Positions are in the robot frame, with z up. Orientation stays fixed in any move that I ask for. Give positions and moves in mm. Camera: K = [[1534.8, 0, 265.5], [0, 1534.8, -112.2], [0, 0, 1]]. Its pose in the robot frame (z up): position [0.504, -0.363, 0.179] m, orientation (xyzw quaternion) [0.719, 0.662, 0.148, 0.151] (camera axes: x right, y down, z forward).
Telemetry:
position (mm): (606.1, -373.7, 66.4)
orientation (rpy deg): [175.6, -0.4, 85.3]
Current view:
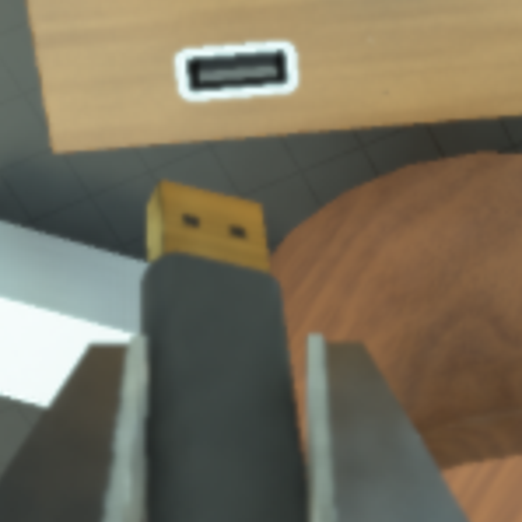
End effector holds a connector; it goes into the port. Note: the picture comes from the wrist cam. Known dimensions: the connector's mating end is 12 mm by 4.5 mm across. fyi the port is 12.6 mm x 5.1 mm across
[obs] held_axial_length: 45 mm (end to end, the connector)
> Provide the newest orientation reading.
[175.6, -0.4, 85.3]

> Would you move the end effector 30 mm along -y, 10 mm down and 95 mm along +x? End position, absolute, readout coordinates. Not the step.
(701.1, -403.7, 56.4)

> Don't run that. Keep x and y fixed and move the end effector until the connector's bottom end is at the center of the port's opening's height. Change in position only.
(0.0, 0.0, -25.1)
